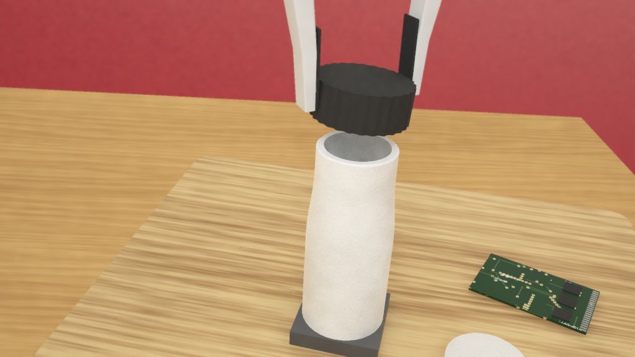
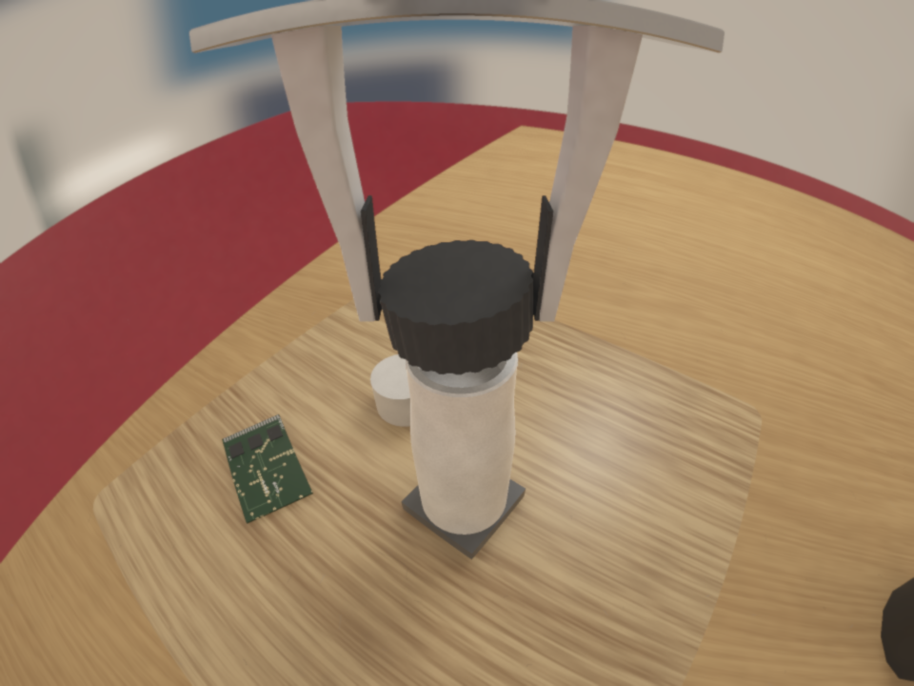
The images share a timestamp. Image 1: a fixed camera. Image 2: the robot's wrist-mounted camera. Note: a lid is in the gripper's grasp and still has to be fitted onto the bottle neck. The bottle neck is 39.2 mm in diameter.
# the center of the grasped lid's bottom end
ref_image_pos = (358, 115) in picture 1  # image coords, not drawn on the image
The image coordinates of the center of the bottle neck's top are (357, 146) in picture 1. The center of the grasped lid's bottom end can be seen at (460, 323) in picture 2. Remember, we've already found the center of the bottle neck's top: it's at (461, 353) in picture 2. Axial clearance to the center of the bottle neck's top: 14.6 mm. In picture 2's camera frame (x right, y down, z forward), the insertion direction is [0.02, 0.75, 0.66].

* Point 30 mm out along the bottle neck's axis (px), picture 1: (363, 85)
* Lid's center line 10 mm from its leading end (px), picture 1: (362, 95)
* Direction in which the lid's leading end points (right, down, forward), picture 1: [-0.12, 0.89, 0.45]
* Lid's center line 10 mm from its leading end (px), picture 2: (457, 298)
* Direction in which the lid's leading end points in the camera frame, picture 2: [0.10, 0.75, 0.65]
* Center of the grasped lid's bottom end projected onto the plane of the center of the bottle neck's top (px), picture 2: (461, 356)
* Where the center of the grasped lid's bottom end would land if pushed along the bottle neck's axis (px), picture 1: (356, 144)
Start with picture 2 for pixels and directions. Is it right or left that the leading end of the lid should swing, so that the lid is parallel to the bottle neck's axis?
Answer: Left
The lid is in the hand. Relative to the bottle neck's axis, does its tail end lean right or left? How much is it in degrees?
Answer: 5° left
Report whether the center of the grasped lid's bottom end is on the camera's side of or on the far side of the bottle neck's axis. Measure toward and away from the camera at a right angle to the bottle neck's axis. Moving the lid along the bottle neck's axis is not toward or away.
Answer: Camera's side
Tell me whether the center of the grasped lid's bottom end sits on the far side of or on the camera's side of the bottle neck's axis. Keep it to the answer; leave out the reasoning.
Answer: Camera's side
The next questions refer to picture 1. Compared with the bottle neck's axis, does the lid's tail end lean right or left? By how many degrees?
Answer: 4° right
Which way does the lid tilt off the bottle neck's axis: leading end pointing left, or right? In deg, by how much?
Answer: 4° left
